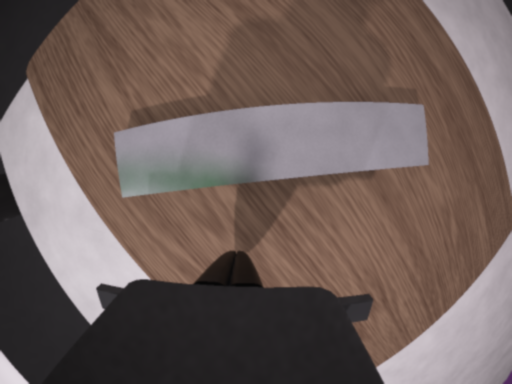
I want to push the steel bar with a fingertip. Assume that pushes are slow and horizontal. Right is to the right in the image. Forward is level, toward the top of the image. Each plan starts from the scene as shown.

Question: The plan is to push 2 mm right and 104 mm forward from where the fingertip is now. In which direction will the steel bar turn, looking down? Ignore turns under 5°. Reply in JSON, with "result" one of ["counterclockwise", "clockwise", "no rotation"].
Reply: {"result": "clockwise"}

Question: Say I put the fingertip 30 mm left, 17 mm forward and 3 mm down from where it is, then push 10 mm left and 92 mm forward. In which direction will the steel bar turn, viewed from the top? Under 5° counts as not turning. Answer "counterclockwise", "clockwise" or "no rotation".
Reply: clockwise

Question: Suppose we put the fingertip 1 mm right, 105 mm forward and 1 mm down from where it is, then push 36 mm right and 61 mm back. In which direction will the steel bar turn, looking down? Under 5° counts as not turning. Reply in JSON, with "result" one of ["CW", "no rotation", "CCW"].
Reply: {"result": "CCW"}
